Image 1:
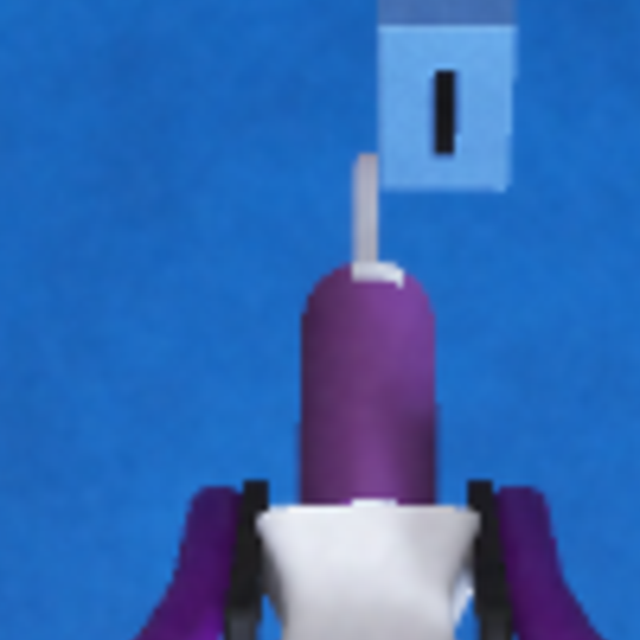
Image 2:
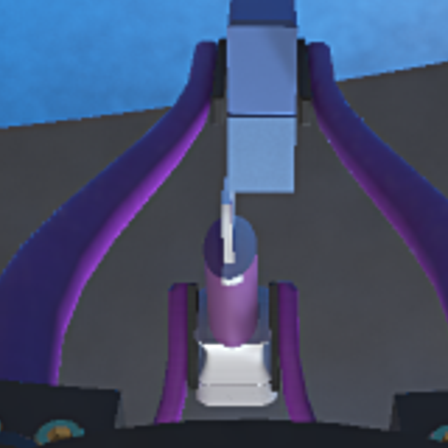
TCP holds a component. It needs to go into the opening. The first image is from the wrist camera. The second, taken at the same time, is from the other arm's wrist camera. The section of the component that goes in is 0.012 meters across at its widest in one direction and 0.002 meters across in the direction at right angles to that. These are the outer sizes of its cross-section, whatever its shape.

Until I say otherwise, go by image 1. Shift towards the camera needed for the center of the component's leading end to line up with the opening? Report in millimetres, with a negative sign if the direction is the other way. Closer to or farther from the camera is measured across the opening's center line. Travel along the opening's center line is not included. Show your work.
Image 1: tip at [367, 184], opening at [444, 113]
Image 2: tip at [227, 190], opening at [261, 165]
Let g be the gap along the axis, d the offset away from image 1's camera, and s the offset to the right in image 1
s ≈ -7.3 mm
In image 1 it looks 6.7 mm out along the axis: 0.72 g + 0.69 d + 0.02 s = 6.7
In image 2 it looks 5.7 mm out along the axis: 0.87 g - 0.49 d = 5.7
Solving: g = 7.6 mm, d = 1.9 mm
=> +1.9
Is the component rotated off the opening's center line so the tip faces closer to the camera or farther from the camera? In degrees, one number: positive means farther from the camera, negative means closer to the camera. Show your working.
If it were straight, the component would be seen about 48° from end-on
It's seen about 55° from end-on
Its back end leans 55 - 48 = 7° farther from the camera, so its tip points closer to the camera
=> -7
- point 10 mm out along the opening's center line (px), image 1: [444, 190]
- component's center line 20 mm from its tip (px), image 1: [368, 365]
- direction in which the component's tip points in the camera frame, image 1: [0.02, -0.80, 0.60]
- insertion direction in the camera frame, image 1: [0.05, -0.73, 0.68]
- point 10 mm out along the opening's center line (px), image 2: [260, 204]
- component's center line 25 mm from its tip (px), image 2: [231, 273]
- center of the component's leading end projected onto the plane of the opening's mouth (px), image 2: [226, 160]
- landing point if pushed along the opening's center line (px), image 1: [369, 125]
